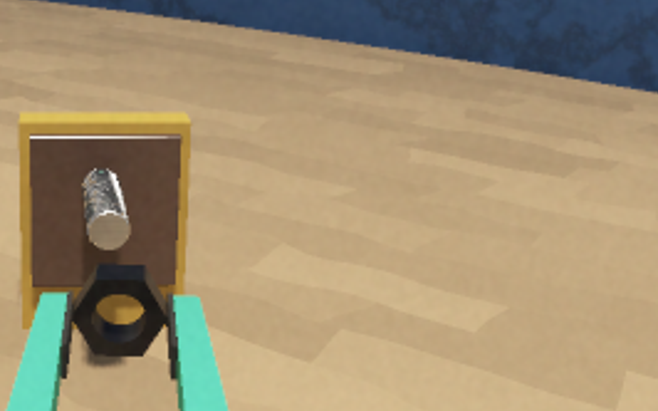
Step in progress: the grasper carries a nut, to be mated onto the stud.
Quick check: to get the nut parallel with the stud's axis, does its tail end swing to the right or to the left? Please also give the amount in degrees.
6° right

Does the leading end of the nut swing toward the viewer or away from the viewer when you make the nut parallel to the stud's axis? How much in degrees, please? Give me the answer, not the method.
4° toward

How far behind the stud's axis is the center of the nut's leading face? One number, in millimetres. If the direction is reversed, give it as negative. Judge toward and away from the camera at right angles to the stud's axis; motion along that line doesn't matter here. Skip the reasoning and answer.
2.6

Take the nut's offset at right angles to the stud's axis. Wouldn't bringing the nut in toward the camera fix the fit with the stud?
Yes
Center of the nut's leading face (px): (120, 301)
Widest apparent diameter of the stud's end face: 42 px
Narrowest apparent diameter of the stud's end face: 39 px
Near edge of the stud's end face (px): (105, 212)
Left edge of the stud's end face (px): (88, 235)
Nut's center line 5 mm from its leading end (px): (119, 311)
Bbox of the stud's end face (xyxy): [88, 212, 129, 250]
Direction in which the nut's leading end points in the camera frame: [0.04, -0.21, 0.98]
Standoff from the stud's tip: 31.3 mm
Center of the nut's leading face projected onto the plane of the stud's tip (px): (110, 242)
